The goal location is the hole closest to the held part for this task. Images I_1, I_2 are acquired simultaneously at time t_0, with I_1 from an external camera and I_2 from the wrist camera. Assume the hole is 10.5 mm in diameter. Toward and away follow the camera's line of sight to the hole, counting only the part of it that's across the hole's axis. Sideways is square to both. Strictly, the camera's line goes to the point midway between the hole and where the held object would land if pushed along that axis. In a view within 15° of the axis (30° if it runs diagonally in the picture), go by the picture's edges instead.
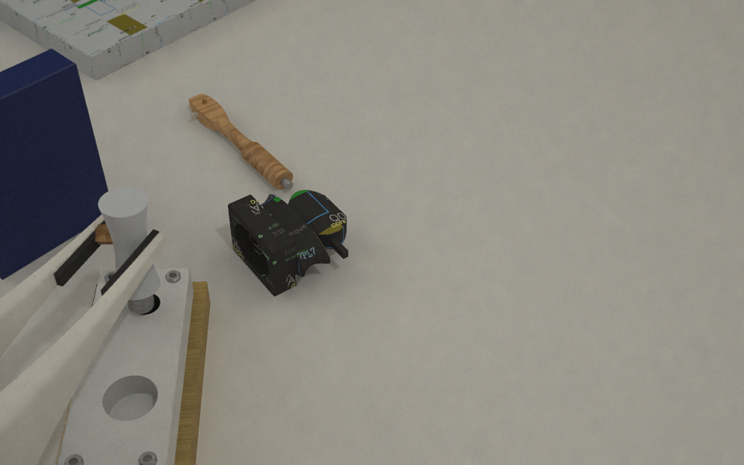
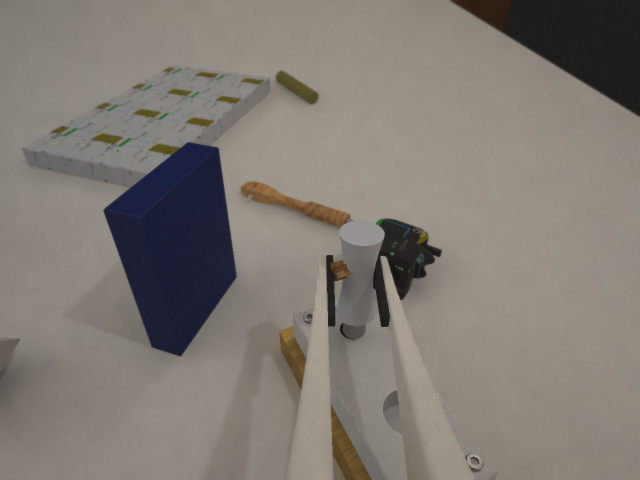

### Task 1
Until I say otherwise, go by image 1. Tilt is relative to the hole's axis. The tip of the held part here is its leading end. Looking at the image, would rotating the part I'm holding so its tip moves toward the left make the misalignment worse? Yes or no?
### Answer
Yes

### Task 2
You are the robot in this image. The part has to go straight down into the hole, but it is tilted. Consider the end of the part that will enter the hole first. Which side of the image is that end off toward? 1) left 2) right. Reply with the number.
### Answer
1

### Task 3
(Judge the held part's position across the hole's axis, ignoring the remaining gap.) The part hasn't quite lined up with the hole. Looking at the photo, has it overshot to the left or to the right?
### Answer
It has overshot to the left.

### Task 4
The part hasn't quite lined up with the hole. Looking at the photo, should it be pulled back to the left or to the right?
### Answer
It should be pulled back to the right.

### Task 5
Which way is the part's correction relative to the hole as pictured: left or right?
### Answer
Right

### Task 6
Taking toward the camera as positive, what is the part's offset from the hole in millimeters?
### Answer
2.1 mm

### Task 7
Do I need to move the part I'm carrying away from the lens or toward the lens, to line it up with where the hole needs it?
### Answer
I need to move it away from the lens.

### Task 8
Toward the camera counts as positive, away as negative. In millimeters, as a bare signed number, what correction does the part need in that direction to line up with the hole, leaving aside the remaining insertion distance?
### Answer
-2.1

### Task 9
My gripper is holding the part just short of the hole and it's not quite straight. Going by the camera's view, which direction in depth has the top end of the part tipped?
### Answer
Away from the camera

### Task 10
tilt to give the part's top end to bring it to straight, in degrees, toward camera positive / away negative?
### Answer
+3°
